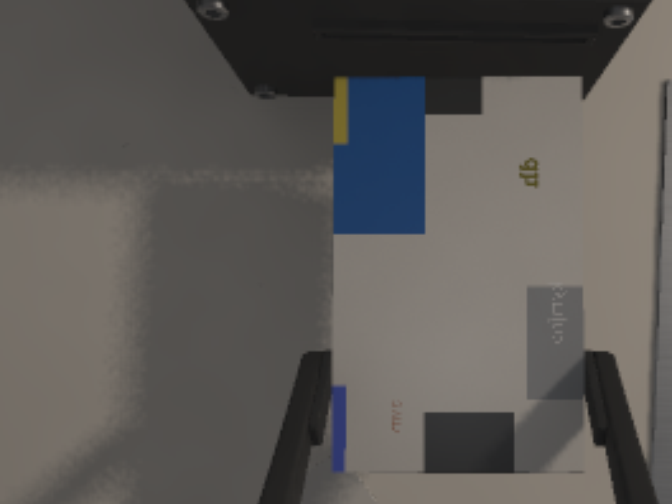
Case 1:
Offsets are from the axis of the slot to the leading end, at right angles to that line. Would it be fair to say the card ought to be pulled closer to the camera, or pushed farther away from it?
pulled
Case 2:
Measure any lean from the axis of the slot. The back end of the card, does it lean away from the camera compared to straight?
No
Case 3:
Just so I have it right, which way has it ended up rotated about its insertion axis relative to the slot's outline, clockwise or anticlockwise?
Anticlockwise
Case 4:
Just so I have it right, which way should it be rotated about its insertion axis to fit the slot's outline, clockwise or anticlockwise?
Clockwise
